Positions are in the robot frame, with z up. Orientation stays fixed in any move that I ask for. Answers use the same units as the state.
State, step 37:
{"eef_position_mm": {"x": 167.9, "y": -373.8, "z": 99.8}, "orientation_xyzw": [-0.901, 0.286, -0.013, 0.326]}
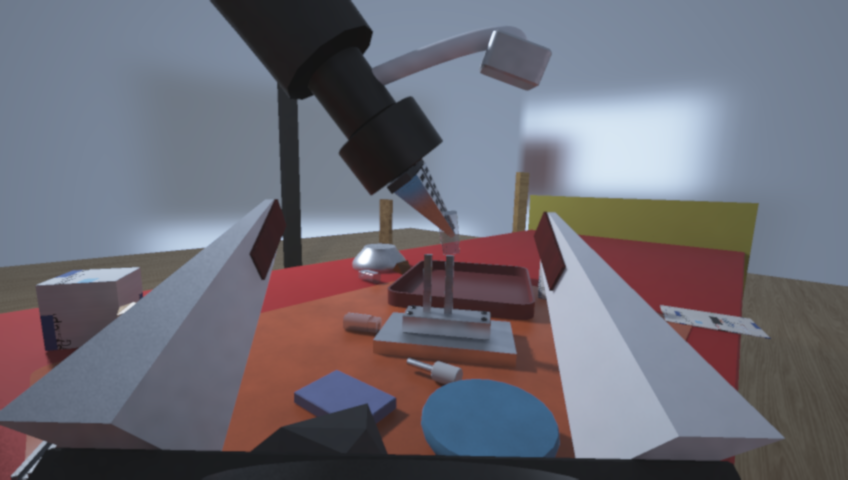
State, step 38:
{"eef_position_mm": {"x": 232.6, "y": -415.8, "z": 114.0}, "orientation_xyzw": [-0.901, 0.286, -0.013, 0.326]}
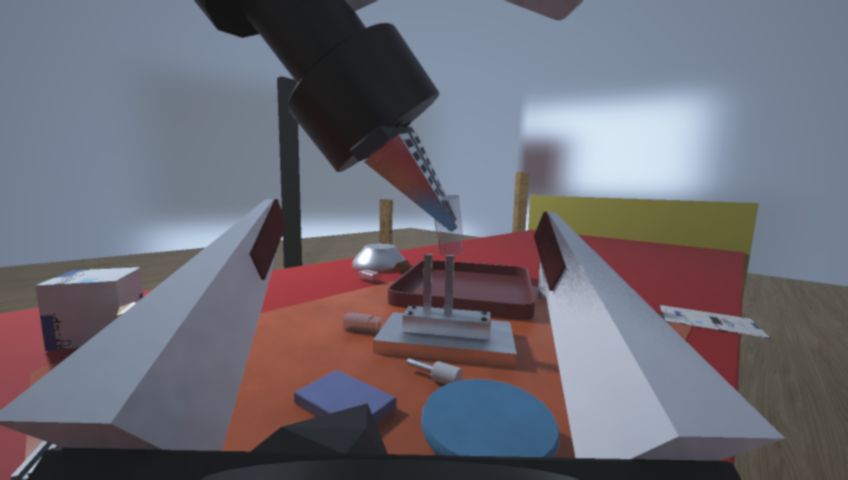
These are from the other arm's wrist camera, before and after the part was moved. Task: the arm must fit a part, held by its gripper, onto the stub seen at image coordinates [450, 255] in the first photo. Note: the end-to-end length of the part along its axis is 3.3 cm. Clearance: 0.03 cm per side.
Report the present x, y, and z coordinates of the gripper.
{"x": 232.6, "y": -415.8, "z": 114.0}
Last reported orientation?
[-0.901, 0.286, -0.013, 0.326]
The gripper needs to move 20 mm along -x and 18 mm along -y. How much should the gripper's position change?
{"x": -20.0, "y": -18.0, "z": 0.0}
